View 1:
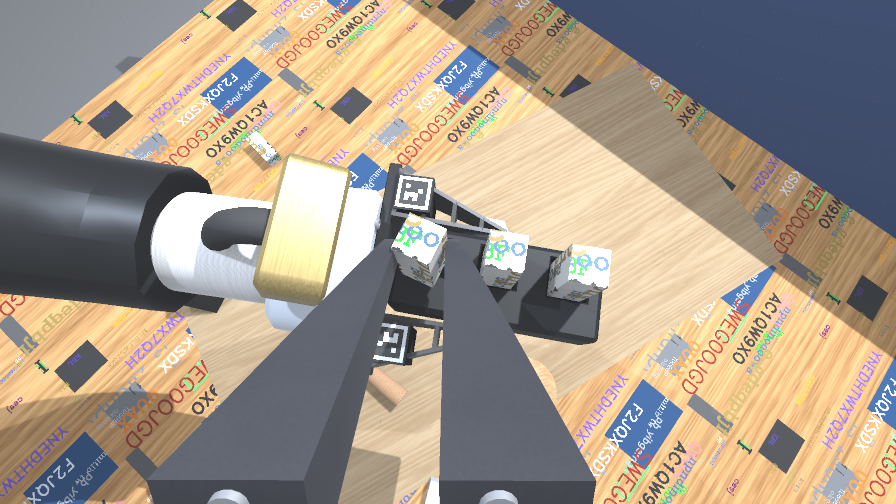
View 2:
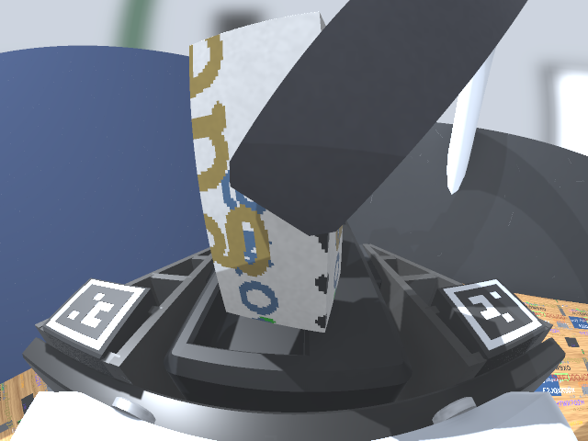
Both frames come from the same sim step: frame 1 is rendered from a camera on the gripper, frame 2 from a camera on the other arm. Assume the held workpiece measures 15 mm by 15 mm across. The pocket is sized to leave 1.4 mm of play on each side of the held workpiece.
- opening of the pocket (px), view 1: (428, 255)
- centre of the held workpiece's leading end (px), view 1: (425, 265)
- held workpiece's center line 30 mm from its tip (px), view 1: (420, 243)
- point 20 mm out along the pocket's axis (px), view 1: (426, 243)
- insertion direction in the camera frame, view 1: [0.00, 0.25, 0.97]
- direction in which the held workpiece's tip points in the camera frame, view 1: [0.01, 0.30, 0.95]
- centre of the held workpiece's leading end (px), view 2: (288, 291)
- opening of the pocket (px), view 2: (254, 311)
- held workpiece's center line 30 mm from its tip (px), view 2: (275, 90)
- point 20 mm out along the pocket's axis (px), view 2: (244, 201)
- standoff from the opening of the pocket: 4.9 mm
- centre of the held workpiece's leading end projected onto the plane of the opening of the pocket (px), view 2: (288, 313)
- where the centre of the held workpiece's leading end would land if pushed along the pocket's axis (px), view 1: (425, 268)
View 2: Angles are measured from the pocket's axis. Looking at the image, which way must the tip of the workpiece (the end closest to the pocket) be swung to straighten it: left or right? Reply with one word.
left
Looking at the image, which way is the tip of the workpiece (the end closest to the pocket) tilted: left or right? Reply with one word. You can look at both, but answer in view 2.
right
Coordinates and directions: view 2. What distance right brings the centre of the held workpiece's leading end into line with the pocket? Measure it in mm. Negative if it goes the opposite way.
-6.0
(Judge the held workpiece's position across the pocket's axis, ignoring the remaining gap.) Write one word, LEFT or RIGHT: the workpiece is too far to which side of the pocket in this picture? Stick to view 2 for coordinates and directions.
RIGHT
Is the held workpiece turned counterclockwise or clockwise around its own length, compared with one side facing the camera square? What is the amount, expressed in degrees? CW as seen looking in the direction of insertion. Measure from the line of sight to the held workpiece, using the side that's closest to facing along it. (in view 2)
clockwise, 21°
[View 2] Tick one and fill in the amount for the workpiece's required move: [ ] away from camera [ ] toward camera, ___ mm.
Away from camera, 1.2 mm
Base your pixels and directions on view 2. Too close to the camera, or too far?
Too close.
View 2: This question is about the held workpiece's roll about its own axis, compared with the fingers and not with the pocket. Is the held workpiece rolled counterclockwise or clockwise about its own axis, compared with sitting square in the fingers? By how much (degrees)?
clockwise, 25°
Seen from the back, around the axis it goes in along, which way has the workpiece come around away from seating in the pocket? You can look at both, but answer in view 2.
Clockwise
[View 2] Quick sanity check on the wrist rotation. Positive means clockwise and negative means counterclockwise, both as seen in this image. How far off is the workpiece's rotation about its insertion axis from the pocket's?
15°
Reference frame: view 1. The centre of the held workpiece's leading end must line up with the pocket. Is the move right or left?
right
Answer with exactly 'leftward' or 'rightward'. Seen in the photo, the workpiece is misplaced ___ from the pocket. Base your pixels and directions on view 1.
leftward
